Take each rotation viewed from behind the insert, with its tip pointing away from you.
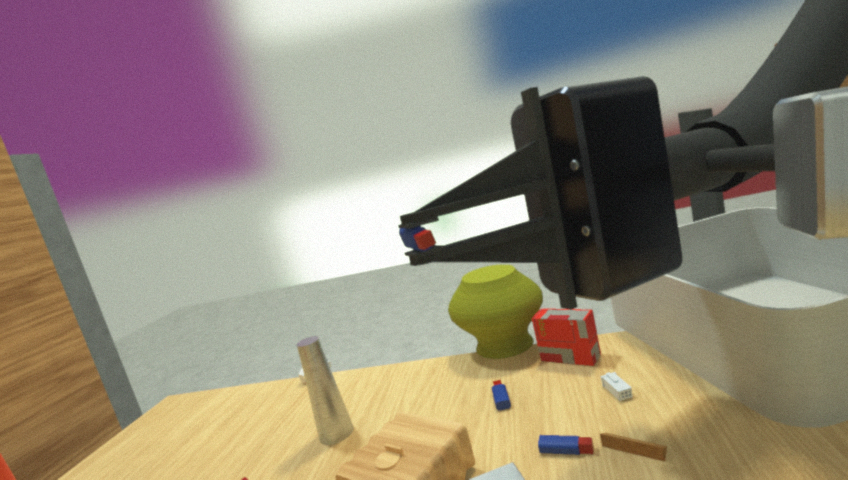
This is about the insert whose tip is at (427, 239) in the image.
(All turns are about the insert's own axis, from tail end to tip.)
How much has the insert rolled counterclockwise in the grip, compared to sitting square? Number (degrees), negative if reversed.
-12
